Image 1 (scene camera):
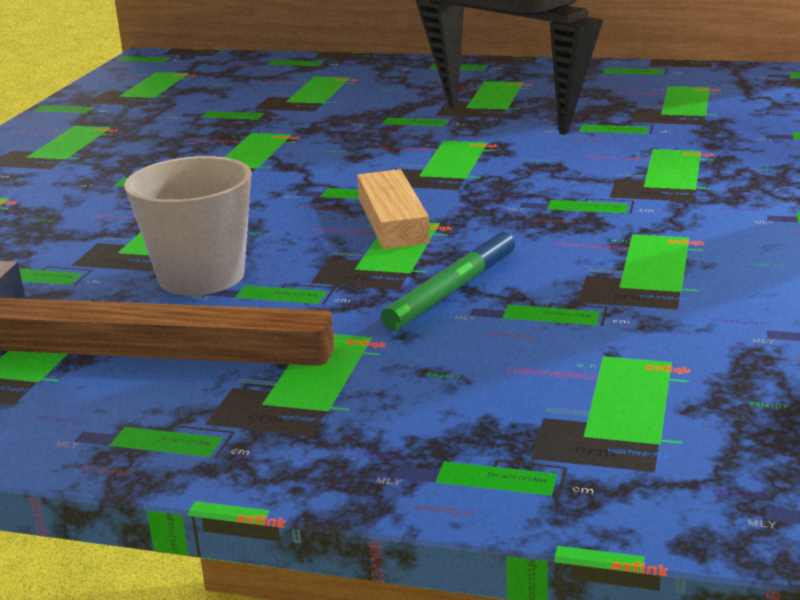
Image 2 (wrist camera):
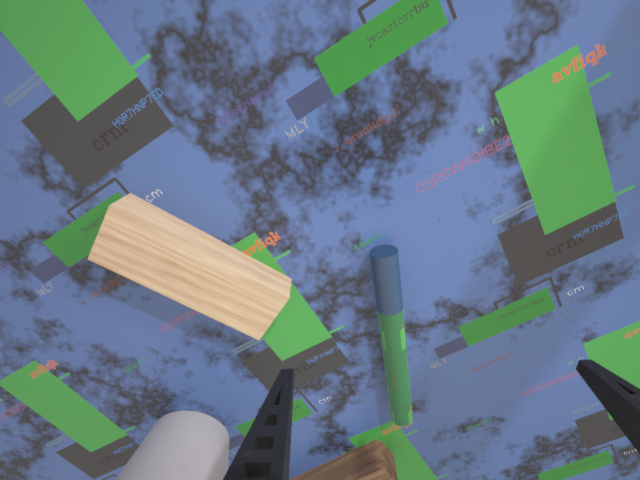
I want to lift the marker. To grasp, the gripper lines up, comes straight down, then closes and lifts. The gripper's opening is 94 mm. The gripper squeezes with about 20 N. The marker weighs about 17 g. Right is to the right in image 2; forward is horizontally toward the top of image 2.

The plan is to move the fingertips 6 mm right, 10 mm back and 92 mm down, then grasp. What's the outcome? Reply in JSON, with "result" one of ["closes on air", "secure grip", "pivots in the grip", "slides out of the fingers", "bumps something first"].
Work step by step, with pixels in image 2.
Open fingertips: [314, 265] and [474, 260]
Their height above the table: 8 mm
Way in: clear.
The fingers overlap it by 9 mm from their tips.
Width at the pads: 16 mm
Once gripped, the pads press on it about 5° from head-on.
Weight: about 17 g
Center of mass: [393, 344], 61 mm horizontally from the middle of where it's gripped
The pads can hold that.
Answer: {"result": "secure grip"}

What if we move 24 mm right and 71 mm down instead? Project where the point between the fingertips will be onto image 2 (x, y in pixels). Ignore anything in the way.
[438, 264]

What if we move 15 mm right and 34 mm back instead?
[463, 436]
